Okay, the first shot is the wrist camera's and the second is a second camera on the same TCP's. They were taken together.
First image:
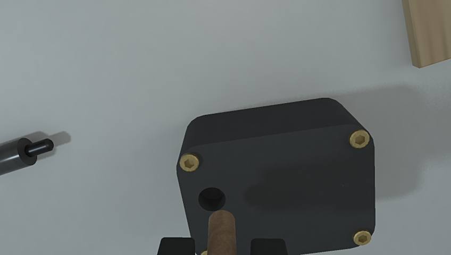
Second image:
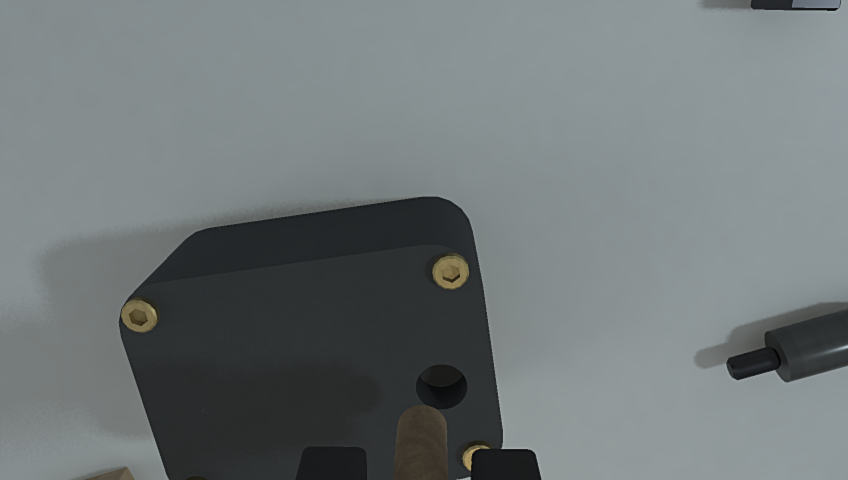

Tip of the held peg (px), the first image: (221, 221)
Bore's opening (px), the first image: (212, 199)
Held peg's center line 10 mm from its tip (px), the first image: (221, 241)
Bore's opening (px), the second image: (441, 387)
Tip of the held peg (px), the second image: (422, 426)
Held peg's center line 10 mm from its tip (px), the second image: (421, 460)
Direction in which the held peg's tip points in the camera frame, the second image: [0.02, -0.29, 0.96]
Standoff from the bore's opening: 13.2 mm
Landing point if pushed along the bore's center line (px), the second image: (422, 387)
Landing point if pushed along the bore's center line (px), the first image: (222, 199)
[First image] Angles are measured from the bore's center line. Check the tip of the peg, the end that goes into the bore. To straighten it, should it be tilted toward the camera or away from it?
Away from it
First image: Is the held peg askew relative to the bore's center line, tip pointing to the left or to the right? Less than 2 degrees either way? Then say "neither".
neither
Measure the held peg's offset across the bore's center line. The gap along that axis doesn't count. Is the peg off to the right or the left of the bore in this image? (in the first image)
The right
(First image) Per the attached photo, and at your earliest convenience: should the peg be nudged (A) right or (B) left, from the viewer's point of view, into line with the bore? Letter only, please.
B
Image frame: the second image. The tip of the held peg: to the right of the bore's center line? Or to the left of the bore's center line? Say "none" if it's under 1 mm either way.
Left
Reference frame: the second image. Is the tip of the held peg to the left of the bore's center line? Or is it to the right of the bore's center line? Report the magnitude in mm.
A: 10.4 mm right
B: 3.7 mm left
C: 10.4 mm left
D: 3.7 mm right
B
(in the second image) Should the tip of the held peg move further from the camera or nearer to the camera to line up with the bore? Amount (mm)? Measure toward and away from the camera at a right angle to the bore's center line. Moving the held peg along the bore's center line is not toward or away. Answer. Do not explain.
0.1 mm further
